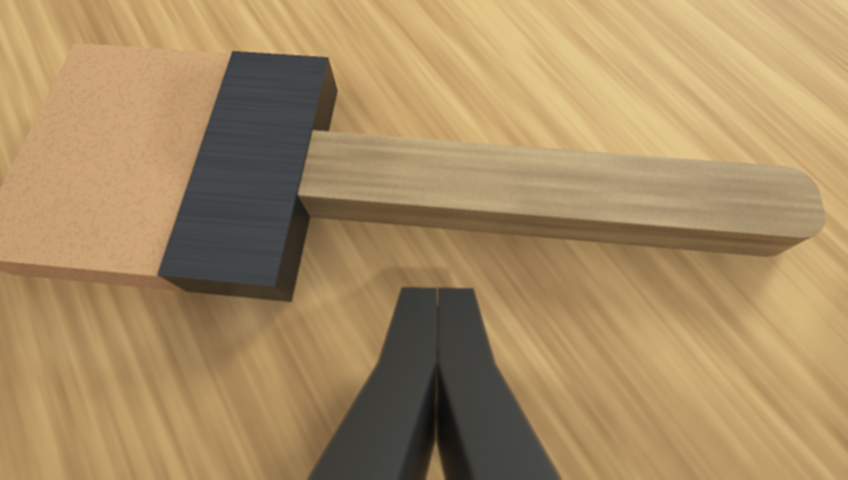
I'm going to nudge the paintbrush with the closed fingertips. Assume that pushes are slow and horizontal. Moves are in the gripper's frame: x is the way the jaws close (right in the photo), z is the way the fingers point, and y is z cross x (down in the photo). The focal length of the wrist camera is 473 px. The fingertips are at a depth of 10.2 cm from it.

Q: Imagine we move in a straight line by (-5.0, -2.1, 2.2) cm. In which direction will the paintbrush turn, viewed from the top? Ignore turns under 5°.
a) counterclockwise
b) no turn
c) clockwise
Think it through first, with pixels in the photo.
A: The push goes from (437, 324) to (235, 196).
In the photo, it goes mostly left.
The center of mass is at (304, 173).
The push's line passes below the center of mass.
Pushing left, below the center of mass, turns it clockwise.
Answer: c
